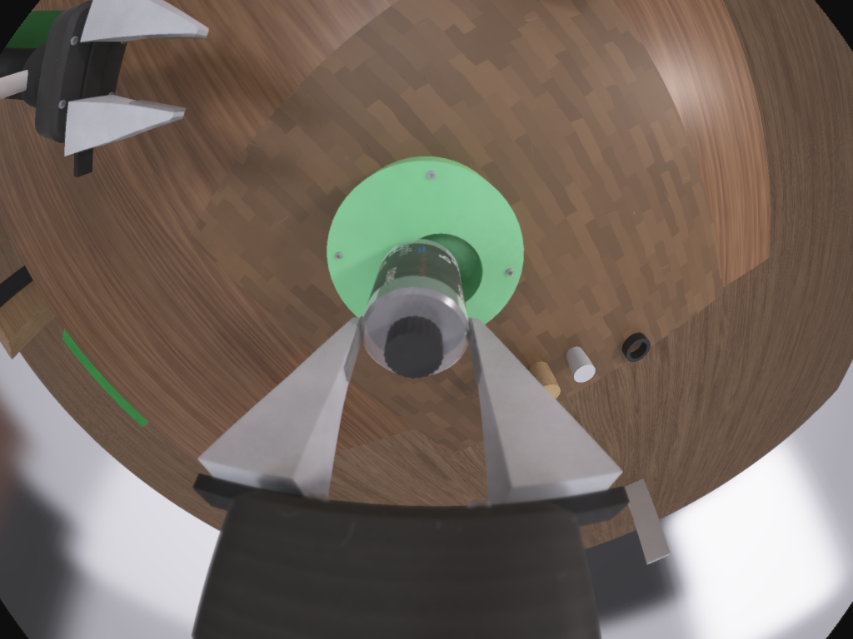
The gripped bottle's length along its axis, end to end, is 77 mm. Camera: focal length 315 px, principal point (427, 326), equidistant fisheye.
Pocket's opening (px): (440, 273)
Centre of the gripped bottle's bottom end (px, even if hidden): (419, 275)
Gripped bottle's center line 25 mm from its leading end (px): (418, 295)
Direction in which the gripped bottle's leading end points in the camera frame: [0.01, -0.57, 0.82]
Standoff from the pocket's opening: 2 mm
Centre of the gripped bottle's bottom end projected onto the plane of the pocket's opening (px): (419, 274)
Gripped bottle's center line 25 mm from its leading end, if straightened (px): (418, 295)
